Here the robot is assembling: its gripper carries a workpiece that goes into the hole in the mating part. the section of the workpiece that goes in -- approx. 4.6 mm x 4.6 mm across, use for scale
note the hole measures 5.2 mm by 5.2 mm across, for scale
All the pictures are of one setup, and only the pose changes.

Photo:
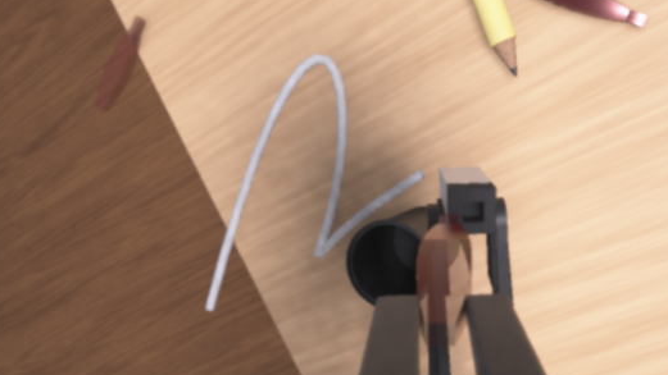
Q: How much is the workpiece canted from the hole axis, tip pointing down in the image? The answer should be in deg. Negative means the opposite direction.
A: -4
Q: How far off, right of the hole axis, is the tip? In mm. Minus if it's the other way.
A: -6
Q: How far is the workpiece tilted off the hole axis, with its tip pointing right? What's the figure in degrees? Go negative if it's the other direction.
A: 6
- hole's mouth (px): [473, 212]
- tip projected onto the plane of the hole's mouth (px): [449, 222]
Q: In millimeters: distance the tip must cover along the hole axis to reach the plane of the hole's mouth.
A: Hard to tell when looking along the axis: probably 0 to 7 mm. A look from the side would help.

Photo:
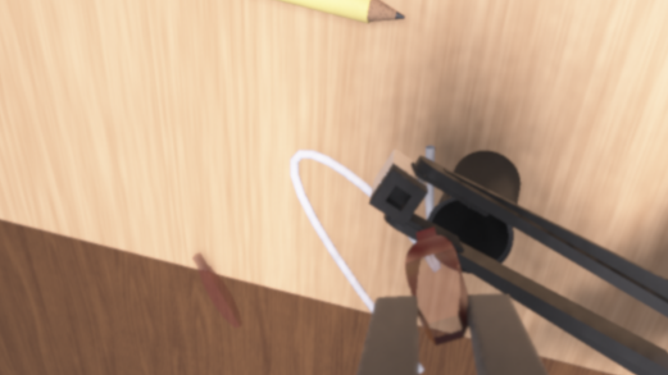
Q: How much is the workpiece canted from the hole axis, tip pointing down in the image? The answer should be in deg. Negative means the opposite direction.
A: 2
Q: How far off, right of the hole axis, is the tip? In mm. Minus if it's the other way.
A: 7
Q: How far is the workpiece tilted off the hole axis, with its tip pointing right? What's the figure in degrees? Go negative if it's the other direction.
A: -1
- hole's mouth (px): [398, 198]
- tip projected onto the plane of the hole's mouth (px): [426, 221]
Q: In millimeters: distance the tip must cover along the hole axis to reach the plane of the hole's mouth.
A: Hard to tell when looking along the axis: probably 4 to 23 mm. A look from the side would help.

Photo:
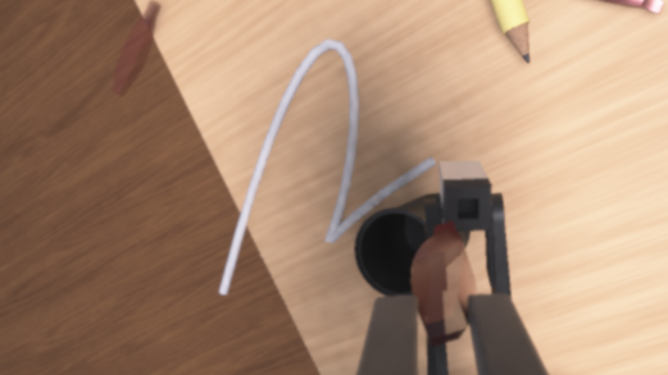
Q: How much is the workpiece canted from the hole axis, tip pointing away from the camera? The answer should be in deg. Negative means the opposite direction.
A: 1
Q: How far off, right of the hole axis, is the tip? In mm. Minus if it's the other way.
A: -6
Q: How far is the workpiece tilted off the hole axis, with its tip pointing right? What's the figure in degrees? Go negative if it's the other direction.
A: 3
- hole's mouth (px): [468, 209]
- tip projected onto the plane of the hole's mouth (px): [446, 231]
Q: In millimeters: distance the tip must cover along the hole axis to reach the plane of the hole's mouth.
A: Hard to tell when looking along the axis: probably 0 to 7 mm. A look from the side would help.

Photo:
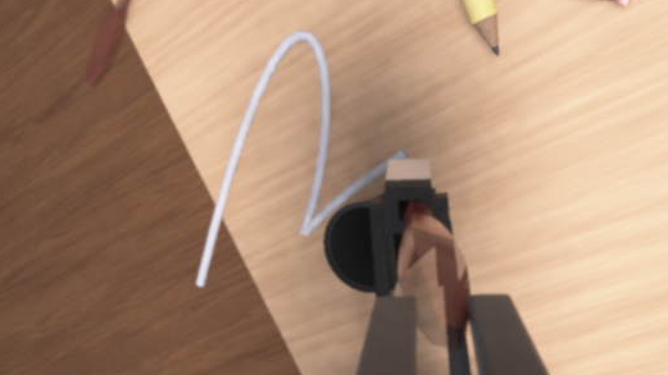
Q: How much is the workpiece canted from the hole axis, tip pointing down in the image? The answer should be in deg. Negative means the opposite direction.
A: -5
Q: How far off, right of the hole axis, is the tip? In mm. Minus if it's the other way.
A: 2
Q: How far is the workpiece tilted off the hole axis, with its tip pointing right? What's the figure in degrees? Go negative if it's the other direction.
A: -5
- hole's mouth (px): [408, 210]
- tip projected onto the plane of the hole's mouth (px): [416, 210]
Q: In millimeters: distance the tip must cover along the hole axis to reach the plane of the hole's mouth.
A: Hard to tell when looking along the axis: probably 0 to 7 mm. A look from the side would help.

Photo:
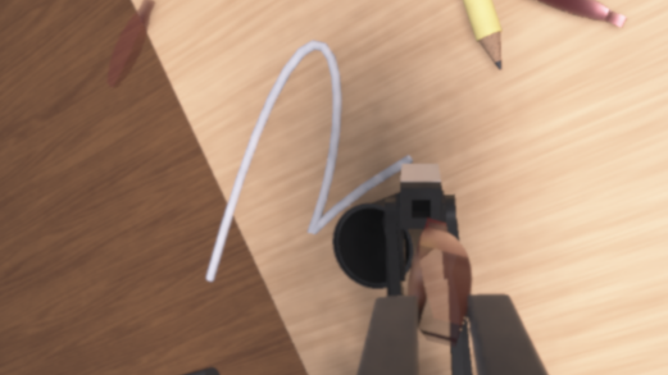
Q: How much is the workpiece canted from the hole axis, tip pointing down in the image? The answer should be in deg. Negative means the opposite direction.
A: 0
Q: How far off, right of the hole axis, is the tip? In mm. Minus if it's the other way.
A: 3
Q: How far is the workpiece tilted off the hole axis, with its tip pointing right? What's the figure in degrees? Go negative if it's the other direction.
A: 0
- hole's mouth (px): [421, 208]
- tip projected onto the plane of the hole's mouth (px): [432, 208]
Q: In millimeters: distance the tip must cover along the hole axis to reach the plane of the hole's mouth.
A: Hard to tell when looking along the axis: probably 7 to 27 mm. A look from the side would help.

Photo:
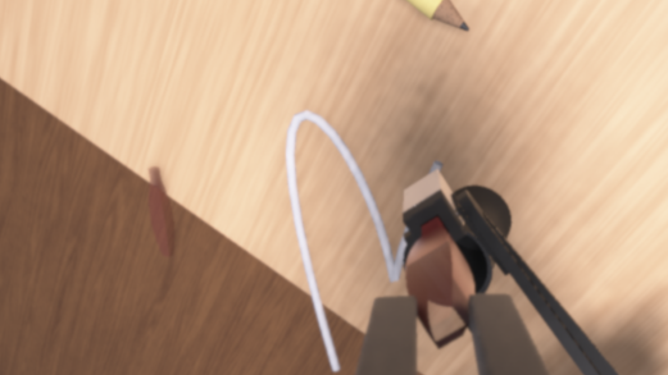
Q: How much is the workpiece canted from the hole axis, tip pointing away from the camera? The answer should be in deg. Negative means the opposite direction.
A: 0
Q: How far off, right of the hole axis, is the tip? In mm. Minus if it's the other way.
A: 0
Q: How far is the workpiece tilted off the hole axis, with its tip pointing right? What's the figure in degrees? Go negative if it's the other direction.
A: 0
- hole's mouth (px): [434, 228]
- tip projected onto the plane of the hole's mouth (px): [434, 228]
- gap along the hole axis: 0 mm
